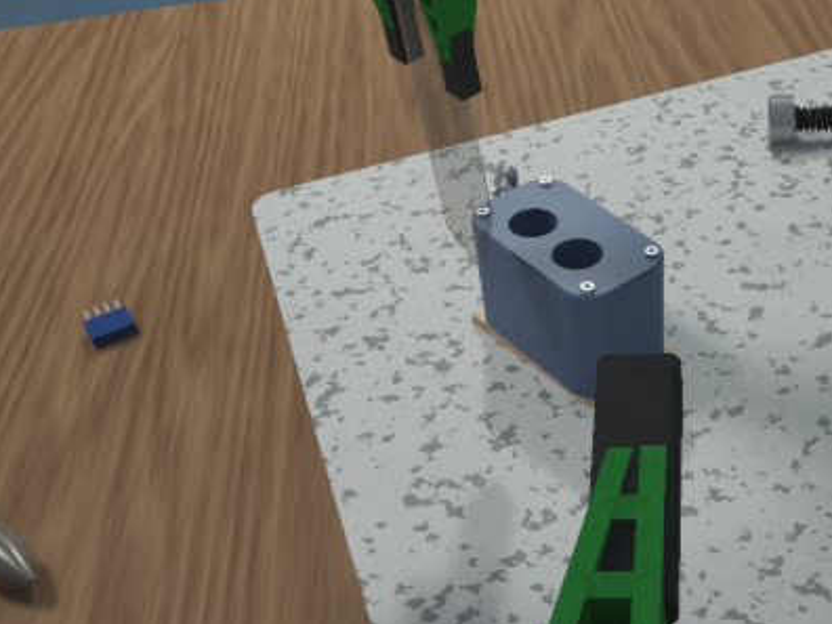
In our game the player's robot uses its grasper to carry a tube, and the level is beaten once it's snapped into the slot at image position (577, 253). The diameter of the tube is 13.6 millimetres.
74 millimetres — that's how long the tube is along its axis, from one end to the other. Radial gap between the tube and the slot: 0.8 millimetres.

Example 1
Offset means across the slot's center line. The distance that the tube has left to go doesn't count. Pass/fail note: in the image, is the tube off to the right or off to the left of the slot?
Off to the left

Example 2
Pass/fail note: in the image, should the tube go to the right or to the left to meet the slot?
To the right

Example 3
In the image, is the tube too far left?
Yes

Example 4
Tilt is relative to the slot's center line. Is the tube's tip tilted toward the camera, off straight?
Yes.

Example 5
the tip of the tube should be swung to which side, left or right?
left

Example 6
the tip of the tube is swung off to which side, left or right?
right

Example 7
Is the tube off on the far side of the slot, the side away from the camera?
No

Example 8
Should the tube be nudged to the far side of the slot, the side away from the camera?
Yes

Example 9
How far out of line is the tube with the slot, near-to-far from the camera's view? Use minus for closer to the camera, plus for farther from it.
-1.6 mm
